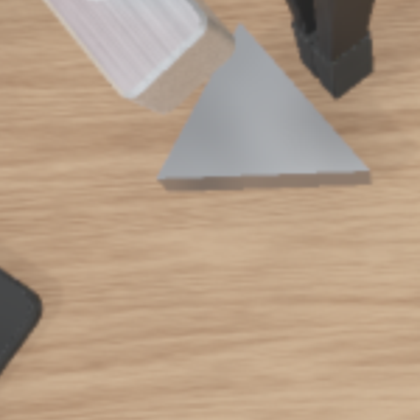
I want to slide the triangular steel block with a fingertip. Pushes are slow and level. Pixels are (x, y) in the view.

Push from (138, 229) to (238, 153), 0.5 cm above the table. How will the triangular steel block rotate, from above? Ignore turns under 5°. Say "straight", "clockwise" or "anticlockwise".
clockwise
